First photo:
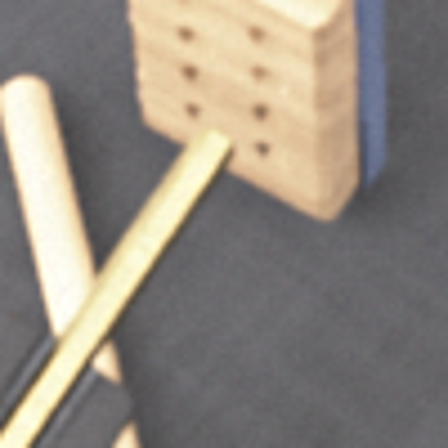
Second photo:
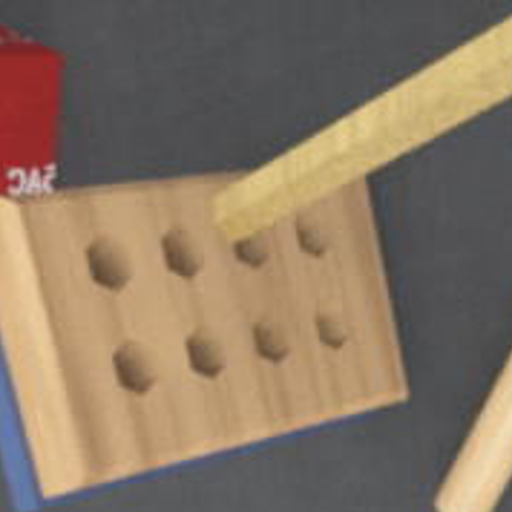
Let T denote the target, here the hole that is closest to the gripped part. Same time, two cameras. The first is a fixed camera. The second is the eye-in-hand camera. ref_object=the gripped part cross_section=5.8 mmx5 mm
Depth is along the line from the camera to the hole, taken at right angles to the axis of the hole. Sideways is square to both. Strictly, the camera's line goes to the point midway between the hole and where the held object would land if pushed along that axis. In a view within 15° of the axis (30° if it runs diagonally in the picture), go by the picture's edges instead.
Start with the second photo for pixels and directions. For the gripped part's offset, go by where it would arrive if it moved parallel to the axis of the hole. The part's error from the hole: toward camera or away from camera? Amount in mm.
Toward camera, 2.7 mm.

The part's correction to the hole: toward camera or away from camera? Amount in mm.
Away from camera, 2.7 mm.

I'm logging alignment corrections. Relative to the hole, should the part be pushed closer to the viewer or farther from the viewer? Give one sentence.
It should be pushed farther from the viewer.

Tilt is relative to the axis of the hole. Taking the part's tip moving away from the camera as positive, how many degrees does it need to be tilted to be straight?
2°

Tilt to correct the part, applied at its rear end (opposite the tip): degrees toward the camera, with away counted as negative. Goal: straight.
2°

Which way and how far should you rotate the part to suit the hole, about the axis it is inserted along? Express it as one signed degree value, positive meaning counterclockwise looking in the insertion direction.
+18°
